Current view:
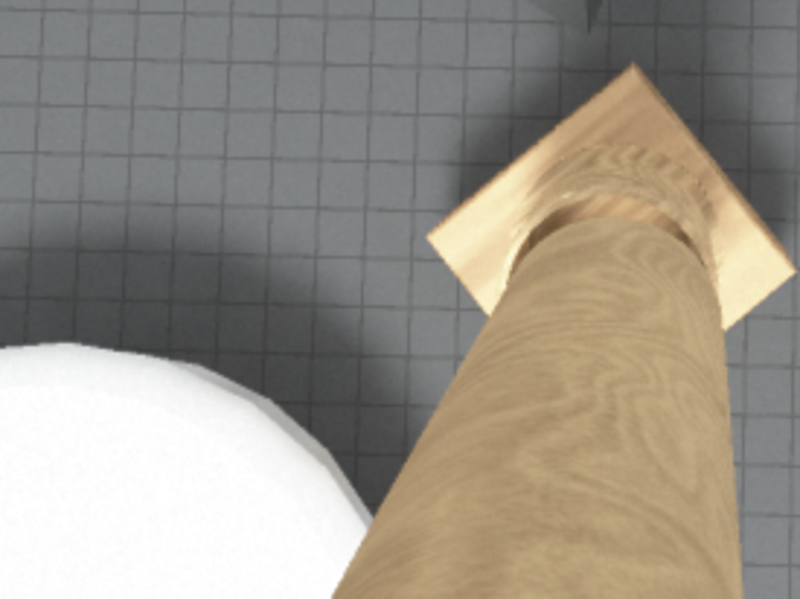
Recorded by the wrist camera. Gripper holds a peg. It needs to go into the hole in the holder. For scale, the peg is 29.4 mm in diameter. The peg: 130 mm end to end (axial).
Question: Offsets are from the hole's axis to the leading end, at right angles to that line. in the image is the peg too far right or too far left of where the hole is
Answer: too far right

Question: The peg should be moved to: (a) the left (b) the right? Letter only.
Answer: a

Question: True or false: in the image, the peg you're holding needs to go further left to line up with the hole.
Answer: True

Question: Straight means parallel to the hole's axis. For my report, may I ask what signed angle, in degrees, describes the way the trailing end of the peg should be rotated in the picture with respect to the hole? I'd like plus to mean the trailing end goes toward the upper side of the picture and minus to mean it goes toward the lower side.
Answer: +2.0°

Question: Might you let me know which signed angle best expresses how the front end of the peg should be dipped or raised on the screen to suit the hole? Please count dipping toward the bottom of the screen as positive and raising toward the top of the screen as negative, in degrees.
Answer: +2.0°
